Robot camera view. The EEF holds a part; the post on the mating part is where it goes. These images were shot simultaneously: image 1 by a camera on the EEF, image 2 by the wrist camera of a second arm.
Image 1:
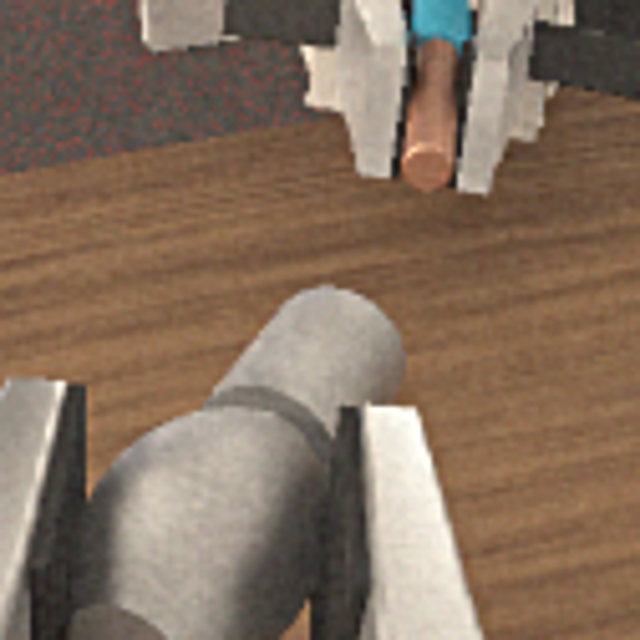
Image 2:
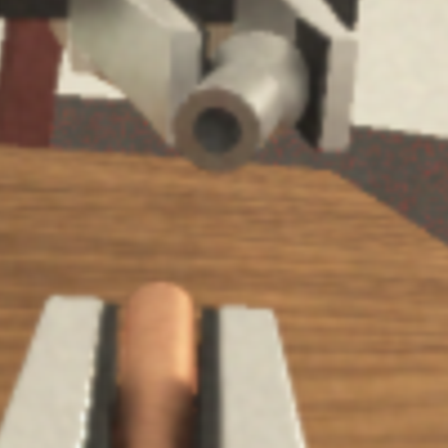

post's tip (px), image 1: (427, 169)
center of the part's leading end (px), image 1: (338, 350)
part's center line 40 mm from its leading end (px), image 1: (152, 613)
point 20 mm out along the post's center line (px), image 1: (420, 237)
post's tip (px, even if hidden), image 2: (160, 311)
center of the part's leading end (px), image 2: (216, 130)
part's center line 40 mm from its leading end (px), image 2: (264, 76)
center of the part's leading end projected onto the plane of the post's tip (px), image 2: (228, 271)
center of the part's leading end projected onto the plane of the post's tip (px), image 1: (381, 127)

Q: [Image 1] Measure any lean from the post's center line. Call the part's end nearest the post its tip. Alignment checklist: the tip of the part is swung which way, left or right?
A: right

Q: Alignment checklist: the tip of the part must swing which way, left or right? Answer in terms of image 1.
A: left

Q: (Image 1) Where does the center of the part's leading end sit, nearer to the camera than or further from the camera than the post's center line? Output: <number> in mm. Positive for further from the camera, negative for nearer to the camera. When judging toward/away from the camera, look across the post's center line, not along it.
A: -5.0

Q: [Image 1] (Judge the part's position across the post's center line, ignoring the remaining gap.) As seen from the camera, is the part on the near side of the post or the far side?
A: near

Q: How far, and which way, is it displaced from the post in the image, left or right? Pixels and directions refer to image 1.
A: 6.7 mm left

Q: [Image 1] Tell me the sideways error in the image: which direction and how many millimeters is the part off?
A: Left, 6.7 mm

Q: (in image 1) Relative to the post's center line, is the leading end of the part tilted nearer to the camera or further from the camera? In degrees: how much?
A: further, 1 degree

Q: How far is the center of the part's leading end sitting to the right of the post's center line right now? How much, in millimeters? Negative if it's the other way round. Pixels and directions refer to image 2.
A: 7.0

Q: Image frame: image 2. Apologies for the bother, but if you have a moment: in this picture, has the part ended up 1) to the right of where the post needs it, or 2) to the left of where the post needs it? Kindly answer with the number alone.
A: 1
